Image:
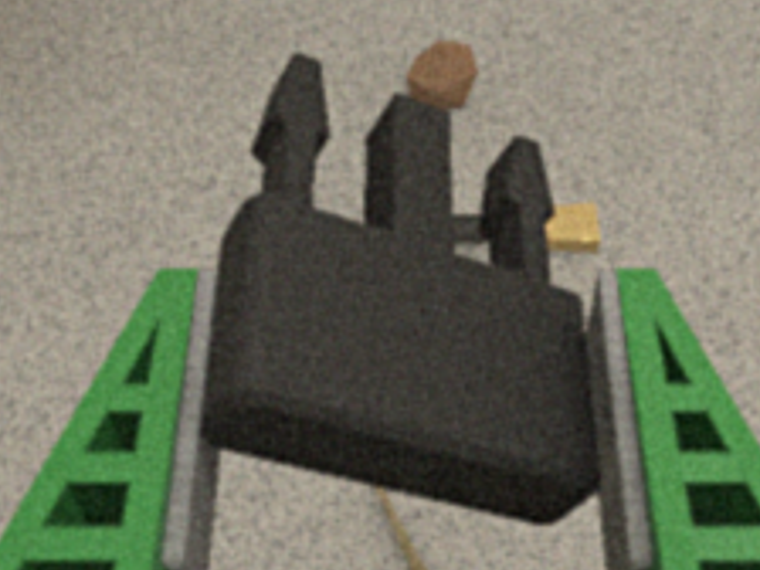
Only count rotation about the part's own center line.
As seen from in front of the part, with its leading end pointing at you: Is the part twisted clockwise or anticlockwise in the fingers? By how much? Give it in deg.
anticlockwise, 27°
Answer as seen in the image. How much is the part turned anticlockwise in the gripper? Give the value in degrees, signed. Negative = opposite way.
-27
